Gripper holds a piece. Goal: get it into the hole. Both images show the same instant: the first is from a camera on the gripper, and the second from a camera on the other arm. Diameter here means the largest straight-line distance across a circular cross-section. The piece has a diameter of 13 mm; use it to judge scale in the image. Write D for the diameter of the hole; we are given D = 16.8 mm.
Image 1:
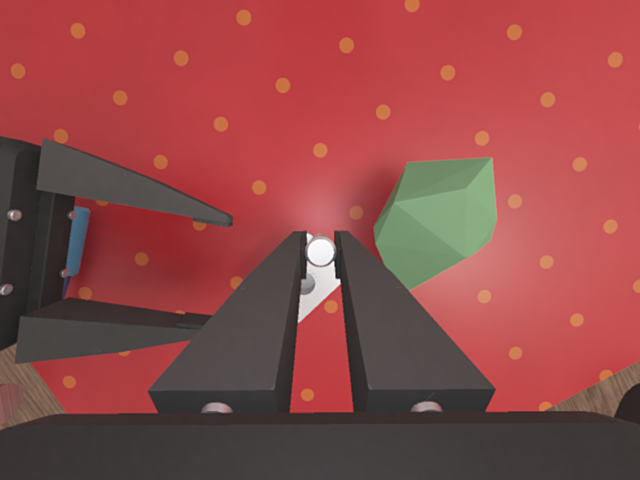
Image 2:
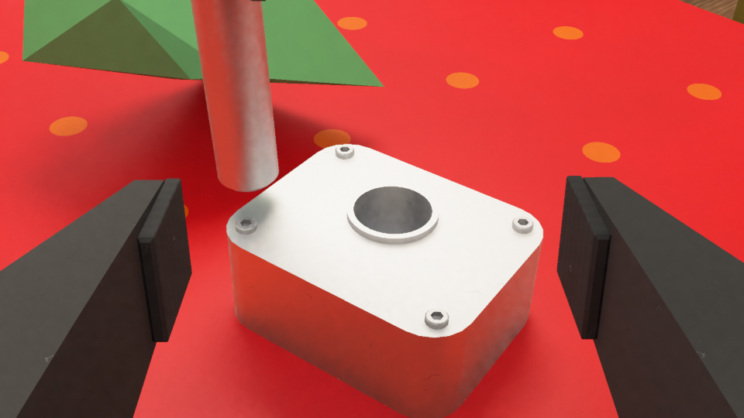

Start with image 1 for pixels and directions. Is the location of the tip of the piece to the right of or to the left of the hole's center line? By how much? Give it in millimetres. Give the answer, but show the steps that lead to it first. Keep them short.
Tip at (320, 242), hole at (303, 283)
Gap along the axis ≈ 3.3 mm
Pushed straight in, it lands at (320, 241)
Its miss has a component of 17.3 px right
Scale that way ≈ 1.44 px/mm
Offset = 17.3 / 1.44 = 12.0 mm
=> right, 12.0 mm
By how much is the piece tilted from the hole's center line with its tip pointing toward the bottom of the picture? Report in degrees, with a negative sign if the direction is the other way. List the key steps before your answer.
Tip at (320, 242)
50 mm back along its center line: (320, 248)
If it were straight, that would be at (320, 252)
The difference has a component of 4.1 px toward the top of the picture
At about 2.05 px/mm, that's 4.1 / 2.05 = 2.0 mm
Its rear end leans asin(2.0 / 50) = 2° that way, so its tip points toward the bottom of the picture
=> 2
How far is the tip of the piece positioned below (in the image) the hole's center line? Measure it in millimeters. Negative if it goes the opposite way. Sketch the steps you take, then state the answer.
Tip at (320, 242), hole at (303, 283)
Gap along the axis ≈ 3.3 mm
Pushed straight in, it lands at (320, 241)
Its miss has a component of 41.6 px toward the top of the picture
Scale that way ≈ 1.43 px/mm
Offset = 41.6 / 1.43 = 29.1 mm
=> -29.1
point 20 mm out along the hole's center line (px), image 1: (301, 291)
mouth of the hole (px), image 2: (392, 209)
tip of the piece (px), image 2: (249, 177)
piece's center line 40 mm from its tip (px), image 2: (226, 3)
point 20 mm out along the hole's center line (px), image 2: (396, 129)
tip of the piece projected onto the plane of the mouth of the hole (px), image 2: (250, 189)
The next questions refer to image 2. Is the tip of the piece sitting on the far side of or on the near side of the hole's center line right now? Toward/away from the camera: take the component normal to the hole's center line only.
far side
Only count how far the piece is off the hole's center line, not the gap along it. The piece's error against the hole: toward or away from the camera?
Away
